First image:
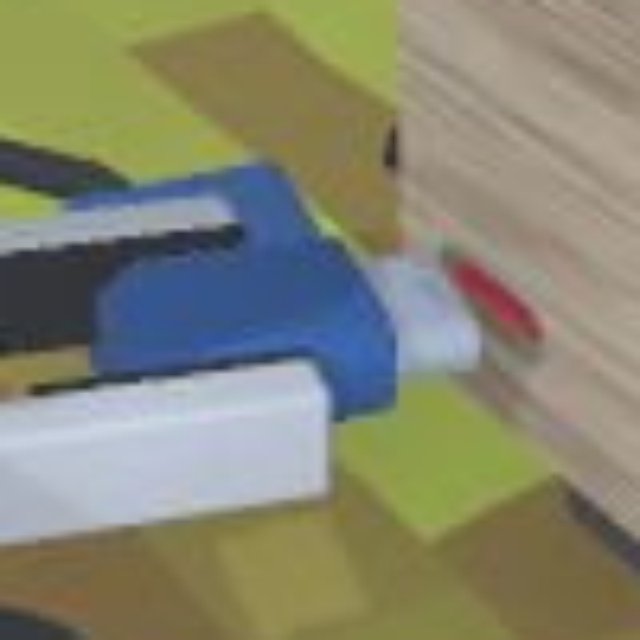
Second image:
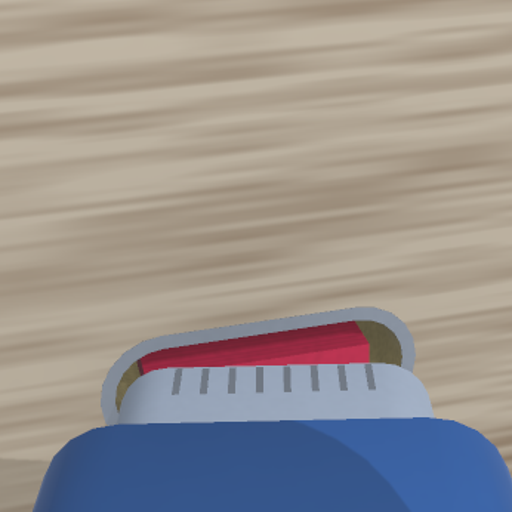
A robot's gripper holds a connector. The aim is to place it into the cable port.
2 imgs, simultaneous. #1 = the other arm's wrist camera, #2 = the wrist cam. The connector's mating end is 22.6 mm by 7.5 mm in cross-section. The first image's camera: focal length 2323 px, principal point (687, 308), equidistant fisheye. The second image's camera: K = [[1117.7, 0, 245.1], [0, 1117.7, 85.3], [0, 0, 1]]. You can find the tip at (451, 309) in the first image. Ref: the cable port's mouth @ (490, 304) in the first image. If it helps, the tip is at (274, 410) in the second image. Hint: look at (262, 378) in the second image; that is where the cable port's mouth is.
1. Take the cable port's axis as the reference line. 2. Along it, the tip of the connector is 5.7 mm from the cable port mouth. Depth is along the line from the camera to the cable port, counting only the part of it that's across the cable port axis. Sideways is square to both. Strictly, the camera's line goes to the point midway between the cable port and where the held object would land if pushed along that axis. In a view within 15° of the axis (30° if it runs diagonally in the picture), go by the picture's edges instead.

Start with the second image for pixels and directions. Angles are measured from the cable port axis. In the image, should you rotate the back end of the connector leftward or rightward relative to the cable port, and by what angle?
Rightward, 12°

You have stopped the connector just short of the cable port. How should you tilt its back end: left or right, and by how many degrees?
Right, 12°

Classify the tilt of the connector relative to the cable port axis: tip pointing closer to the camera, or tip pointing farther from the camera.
Farther

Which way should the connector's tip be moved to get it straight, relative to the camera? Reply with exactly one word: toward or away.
toward

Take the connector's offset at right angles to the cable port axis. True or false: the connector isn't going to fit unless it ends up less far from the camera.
False

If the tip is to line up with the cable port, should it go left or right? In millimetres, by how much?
Right, 0.1 mm
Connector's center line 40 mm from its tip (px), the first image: (145, 351)
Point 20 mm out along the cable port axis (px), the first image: (357, 353)
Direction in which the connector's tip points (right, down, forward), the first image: [0.91, -0.13, 0.40]
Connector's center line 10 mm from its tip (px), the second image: (275, 493)
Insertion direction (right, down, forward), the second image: [-0.23, -0.31, 0.93]
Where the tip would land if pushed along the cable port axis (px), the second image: (256, 368)
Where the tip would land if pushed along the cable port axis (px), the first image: (488, 296)

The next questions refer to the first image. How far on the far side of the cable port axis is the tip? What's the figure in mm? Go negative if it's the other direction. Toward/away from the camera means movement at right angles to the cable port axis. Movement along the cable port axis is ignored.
-0.3

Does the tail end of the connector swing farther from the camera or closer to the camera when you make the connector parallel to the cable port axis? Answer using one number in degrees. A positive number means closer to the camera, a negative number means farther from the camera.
9

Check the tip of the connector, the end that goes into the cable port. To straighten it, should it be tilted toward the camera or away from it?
Away from it

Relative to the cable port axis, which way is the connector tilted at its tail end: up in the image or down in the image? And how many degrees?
Up, 12 degrees

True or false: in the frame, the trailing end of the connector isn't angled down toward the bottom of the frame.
True
